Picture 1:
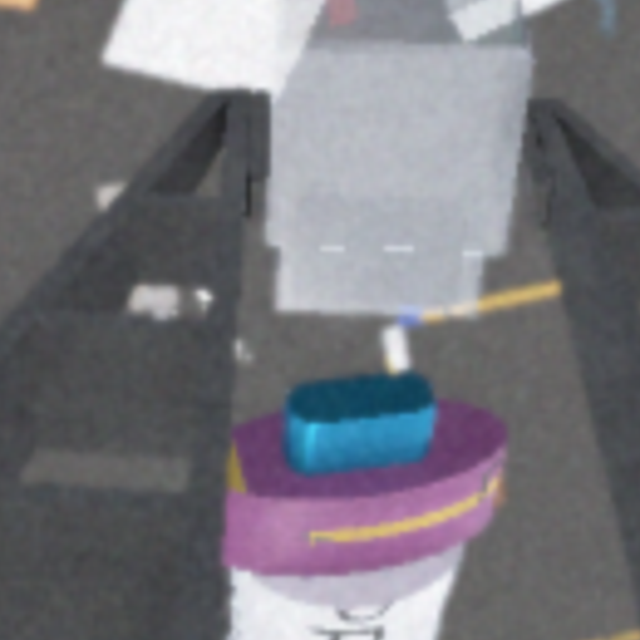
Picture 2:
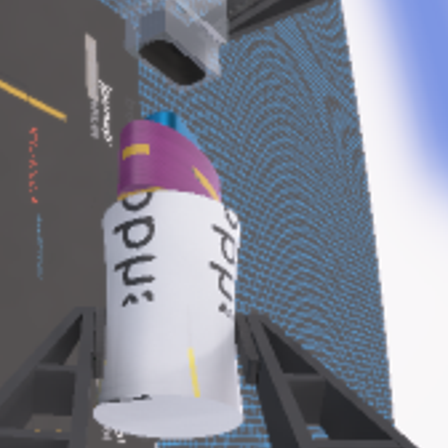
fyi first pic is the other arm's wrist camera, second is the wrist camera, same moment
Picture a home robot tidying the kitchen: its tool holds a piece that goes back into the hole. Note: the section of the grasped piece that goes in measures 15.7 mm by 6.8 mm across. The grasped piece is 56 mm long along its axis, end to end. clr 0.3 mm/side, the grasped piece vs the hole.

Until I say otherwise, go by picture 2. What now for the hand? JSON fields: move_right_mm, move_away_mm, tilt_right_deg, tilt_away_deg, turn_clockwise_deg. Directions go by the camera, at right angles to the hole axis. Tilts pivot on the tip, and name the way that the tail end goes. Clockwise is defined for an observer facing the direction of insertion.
{"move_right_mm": 0.0, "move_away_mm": 0.0, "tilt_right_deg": 0, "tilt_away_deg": 0, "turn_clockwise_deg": -13}
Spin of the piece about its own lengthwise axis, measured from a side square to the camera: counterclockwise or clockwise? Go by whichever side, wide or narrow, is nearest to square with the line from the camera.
counterclockwise
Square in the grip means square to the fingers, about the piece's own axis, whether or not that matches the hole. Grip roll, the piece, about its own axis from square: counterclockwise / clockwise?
counterclockwise
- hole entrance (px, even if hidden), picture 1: (375, 279)
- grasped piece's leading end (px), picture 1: (361, 396)
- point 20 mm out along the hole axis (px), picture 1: (359, 420)
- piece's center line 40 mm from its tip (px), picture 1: (332, 630)
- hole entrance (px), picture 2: (173, 63)
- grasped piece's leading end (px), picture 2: (172, 132)
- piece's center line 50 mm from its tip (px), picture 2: (169, 384)
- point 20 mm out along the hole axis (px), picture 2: (172, 148)
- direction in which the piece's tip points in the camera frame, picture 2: [0.05, -0.84, 0.54]
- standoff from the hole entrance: 16.4 mm
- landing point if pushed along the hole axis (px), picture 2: (172, 63)
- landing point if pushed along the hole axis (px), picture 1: (375, 278)
